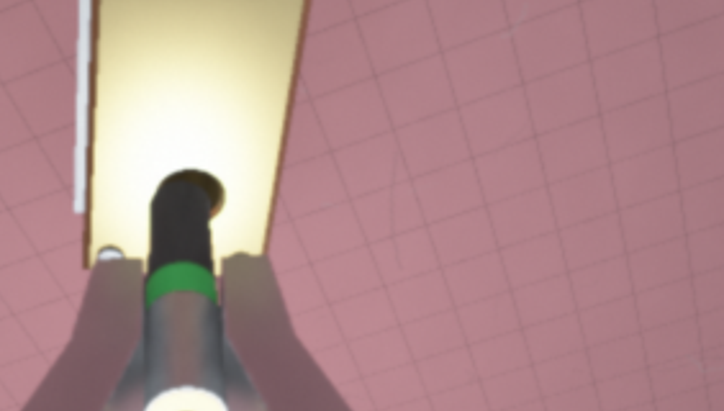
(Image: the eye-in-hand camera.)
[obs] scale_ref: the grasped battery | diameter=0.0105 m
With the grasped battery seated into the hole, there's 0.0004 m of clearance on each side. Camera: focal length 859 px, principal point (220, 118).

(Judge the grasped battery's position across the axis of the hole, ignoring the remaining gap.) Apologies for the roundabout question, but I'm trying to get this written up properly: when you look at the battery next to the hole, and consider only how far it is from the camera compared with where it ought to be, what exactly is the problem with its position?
It's too close to the camera
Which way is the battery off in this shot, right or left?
It's off to the left.
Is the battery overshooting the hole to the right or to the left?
left
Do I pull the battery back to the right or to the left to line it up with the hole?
right
